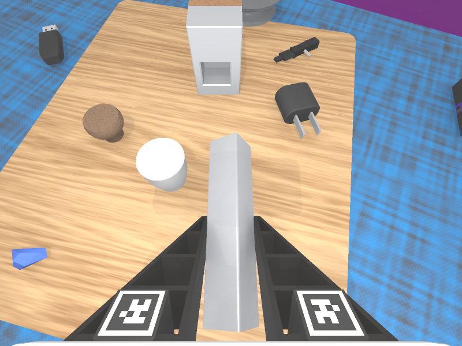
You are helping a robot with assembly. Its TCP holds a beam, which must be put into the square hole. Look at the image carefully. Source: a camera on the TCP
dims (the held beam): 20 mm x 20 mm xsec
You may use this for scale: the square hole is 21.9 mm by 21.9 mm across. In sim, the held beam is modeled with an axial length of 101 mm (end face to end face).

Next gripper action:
Roll the beam 31° clockwise, as seen from its tail end. Move the beam 11.3 mm left and 4.7 mm away from the camera. Then guide it straight in.
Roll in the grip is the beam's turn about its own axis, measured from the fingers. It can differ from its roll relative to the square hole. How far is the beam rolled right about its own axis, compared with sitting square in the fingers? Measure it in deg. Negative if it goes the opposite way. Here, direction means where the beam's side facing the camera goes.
-31
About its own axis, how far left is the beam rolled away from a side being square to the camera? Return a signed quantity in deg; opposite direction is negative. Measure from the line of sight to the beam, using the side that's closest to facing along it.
31
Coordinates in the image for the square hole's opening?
[215, 74]
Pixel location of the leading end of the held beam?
[230, 144]
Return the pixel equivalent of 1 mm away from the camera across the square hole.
1.0
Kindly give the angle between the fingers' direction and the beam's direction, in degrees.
42°
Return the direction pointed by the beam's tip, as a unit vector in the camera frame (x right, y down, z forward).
[-0.01, -0.90, 0.44]
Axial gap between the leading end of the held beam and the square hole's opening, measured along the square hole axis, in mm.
66.1 mm
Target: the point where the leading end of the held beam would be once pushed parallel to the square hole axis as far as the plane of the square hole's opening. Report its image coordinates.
[230, 70]
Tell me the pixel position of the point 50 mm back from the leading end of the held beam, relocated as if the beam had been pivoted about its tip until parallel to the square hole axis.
[230, 220]
